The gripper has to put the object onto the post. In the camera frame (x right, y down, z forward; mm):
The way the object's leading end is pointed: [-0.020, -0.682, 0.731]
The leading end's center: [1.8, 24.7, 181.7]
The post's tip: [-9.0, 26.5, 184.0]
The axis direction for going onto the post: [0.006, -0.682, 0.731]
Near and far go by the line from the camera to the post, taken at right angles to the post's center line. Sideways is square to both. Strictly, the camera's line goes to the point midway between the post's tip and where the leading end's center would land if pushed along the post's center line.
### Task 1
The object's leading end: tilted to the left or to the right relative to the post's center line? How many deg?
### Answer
1° left

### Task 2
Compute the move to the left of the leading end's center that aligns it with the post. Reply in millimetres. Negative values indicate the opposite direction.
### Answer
+10.7

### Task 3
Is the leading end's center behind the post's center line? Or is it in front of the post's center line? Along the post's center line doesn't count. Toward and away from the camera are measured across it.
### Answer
In front
